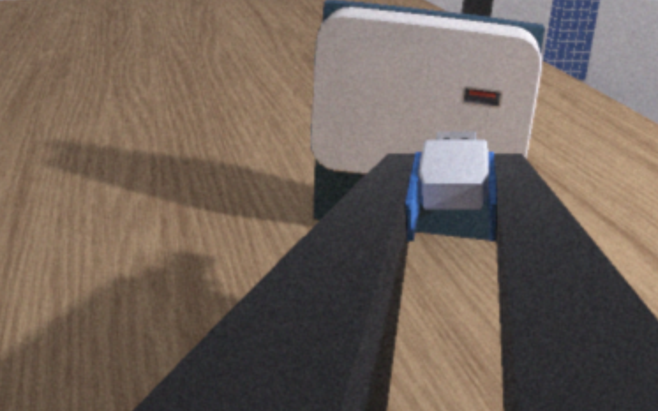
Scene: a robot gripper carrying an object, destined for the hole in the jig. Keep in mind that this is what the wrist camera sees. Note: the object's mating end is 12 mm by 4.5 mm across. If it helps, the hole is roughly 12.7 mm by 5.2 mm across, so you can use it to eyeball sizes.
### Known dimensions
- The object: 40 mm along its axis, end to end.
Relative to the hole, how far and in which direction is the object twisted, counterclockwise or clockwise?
It's twisted 7° counterclockwise.
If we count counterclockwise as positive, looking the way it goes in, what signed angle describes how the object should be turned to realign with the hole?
-7°
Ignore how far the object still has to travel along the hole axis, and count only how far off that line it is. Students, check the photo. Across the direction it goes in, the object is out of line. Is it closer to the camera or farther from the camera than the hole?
Farther
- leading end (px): (456, 138)
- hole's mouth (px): (482, 97)
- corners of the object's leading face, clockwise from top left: (436, 131), (476, 131), (476, 145), (436, 145)
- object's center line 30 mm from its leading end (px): (453, 179)
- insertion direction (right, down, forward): [0.00, -0.38, 0.92]
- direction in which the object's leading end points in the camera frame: [0.00, -0.38, 0.92]
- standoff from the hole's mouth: 37.0 mm
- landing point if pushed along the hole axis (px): (459, 100)
